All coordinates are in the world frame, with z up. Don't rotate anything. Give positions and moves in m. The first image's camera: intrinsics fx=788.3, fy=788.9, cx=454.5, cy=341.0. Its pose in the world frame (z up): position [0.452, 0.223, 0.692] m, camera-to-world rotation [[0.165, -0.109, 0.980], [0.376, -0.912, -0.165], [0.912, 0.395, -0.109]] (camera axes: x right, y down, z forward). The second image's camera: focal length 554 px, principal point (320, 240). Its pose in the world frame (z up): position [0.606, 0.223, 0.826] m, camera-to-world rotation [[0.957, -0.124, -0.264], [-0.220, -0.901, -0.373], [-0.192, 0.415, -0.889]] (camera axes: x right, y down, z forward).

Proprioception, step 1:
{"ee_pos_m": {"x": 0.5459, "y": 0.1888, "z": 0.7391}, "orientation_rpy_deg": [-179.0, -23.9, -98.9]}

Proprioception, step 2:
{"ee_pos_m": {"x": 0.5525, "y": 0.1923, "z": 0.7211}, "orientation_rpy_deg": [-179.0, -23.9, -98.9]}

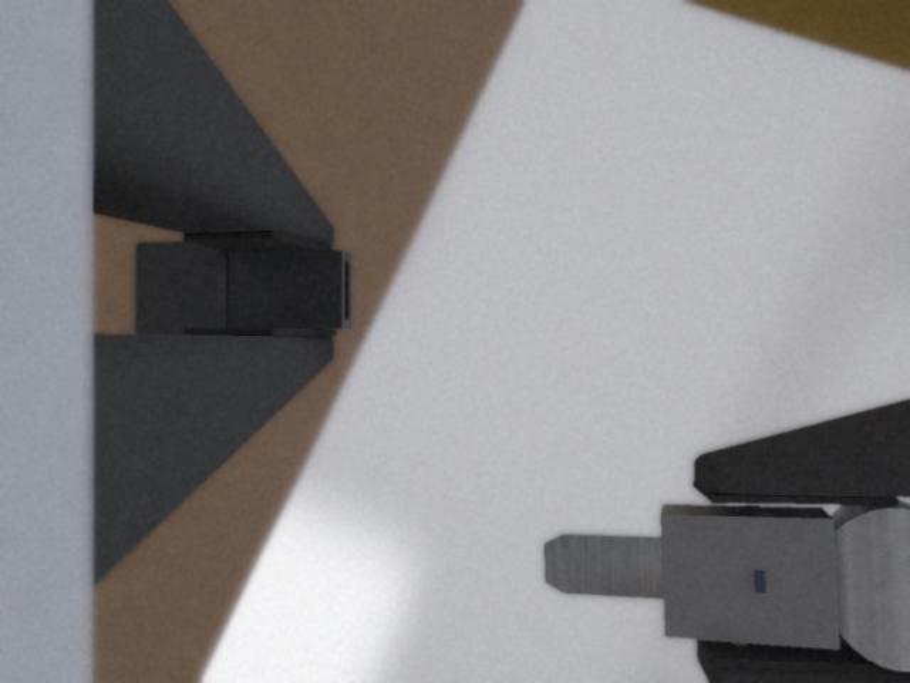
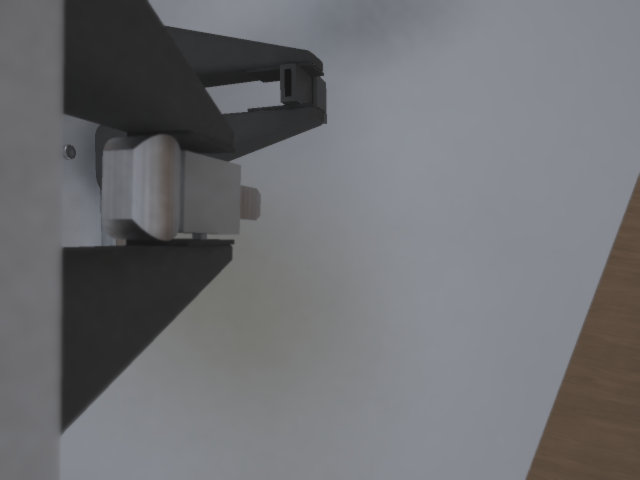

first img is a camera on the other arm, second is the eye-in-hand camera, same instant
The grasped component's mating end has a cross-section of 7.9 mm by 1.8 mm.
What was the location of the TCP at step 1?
{"x": 0.5459, "y": 0.1888, "z": 0.7391}
